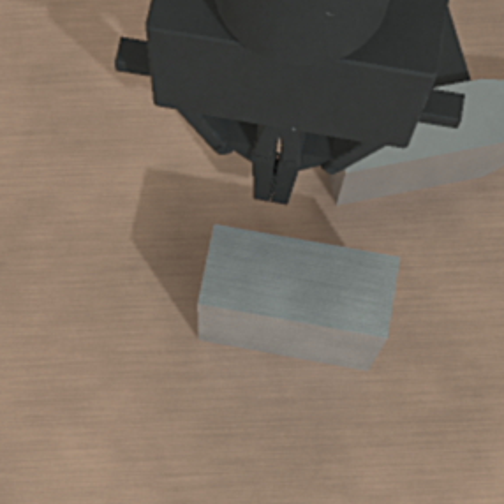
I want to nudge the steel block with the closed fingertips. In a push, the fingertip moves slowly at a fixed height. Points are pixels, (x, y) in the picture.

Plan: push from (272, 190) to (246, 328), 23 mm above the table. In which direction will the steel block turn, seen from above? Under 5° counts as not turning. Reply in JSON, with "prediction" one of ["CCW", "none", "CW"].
{"prediction": "CCW"}

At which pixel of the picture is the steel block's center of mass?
(294, 300)

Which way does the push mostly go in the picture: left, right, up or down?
down
